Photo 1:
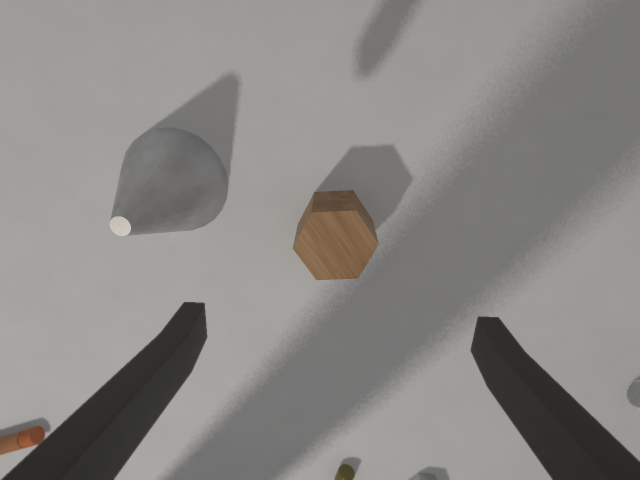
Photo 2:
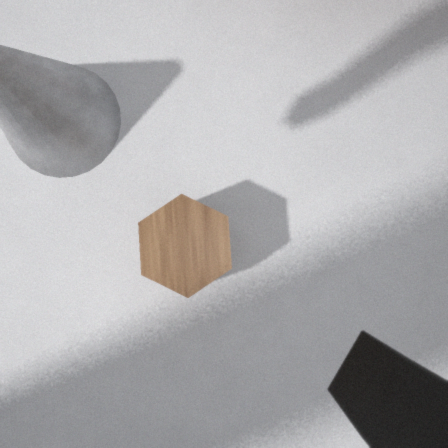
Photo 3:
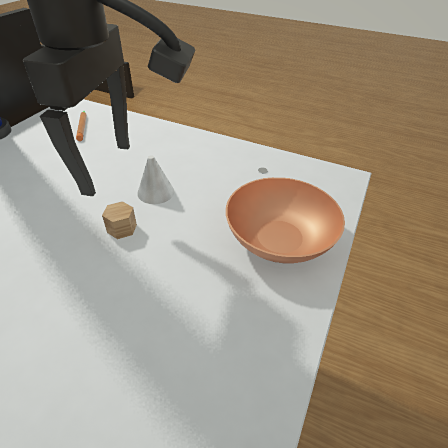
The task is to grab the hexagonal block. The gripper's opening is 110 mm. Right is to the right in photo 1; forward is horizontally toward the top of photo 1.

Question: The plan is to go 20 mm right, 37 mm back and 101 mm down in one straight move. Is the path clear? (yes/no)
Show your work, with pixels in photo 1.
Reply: Path of the gripper's tip: (339, 327) to (366, 285)
Height above the table: 124 mm to 23 mm
Nothing is in the way.
Answer: yes
